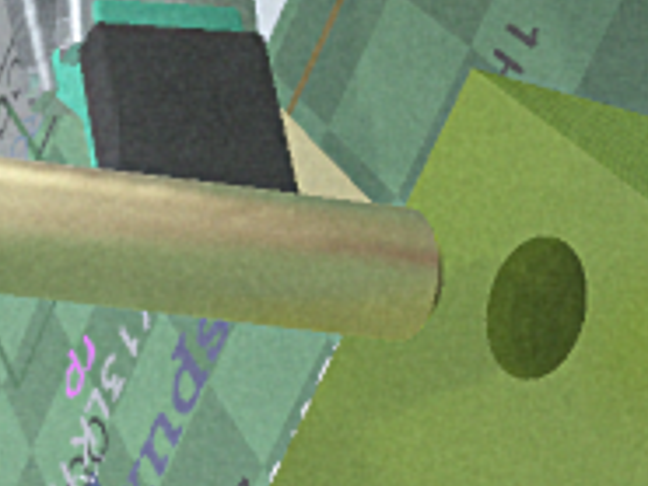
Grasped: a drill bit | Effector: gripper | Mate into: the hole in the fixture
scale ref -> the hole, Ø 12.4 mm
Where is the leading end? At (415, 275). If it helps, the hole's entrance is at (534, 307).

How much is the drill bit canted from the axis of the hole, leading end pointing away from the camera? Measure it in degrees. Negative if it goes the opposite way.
-5
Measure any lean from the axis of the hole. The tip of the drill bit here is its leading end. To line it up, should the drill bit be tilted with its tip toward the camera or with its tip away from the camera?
Tilt it 5° with its tip away from the camera.
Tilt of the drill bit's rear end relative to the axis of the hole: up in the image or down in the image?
down
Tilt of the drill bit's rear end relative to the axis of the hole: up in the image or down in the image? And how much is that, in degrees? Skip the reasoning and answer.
7° down
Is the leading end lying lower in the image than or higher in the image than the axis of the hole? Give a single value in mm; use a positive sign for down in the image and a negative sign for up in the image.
0
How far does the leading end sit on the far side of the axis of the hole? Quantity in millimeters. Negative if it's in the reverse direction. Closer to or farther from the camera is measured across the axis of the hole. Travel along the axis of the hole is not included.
0
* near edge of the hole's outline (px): (584, 319)
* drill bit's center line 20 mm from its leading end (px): (183, 247)
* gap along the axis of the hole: 12 mm
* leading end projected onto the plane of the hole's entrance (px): (535, 305)
